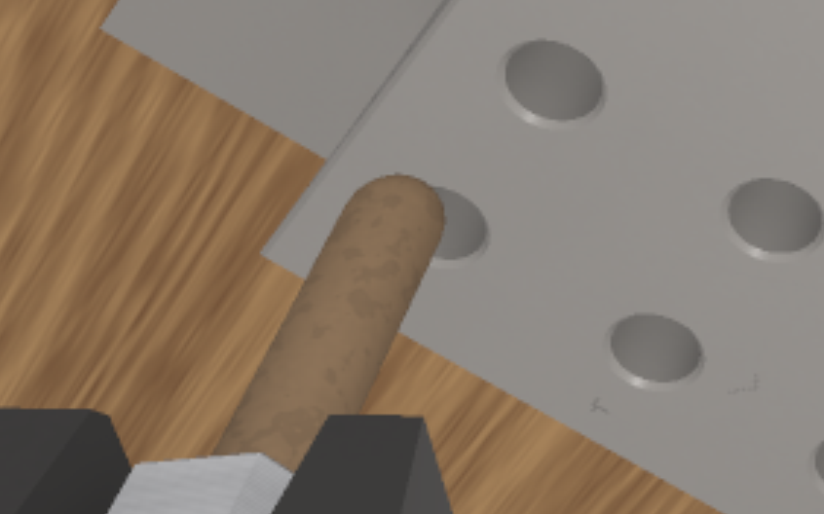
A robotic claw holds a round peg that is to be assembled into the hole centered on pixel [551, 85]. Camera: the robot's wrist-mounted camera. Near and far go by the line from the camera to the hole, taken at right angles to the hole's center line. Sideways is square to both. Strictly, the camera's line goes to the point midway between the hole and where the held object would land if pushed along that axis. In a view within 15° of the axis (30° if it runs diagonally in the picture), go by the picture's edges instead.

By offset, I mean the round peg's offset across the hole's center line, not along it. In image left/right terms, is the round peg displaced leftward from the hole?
Yes

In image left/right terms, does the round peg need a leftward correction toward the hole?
No

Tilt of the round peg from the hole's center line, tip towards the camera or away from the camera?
towards

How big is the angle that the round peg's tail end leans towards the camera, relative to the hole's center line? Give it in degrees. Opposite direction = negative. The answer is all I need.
-3

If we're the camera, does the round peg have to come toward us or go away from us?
toward us

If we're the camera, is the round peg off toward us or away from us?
away from us

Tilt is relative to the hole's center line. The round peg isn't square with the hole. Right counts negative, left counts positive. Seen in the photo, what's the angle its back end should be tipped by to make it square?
5°

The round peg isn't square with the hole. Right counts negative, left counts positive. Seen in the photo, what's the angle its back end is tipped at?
-5°
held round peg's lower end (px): [409, 189]
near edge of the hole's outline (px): [571, 52]
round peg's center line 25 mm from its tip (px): [261, 485]
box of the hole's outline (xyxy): [502, 45, 599, 124]
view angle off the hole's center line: 42°
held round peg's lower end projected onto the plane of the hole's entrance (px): [463, 108]
